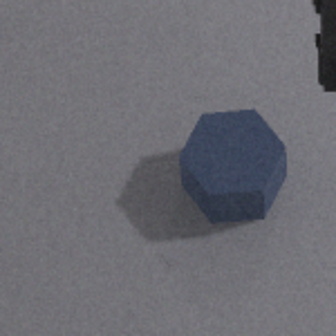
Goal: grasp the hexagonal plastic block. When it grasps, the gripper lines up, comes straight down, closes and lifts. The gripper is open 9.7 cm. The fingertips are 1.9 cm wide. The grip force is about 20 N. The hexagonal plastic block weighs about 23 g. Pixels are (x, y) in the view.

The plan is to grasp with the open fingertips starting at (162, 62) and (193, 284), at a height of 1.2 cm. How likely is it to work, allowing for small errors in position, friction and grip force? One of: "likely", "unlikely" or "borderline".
borderline
